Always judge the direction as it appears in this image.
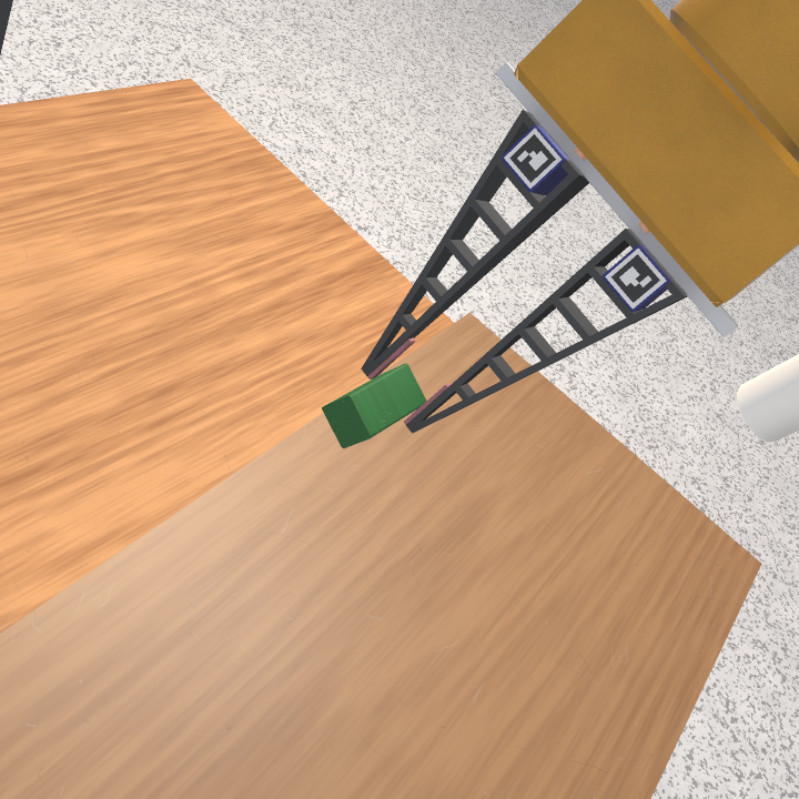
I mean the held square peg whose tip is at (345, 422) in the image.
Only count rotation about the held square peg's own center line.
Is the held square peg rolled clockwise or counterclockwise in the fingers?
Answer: Clockwise
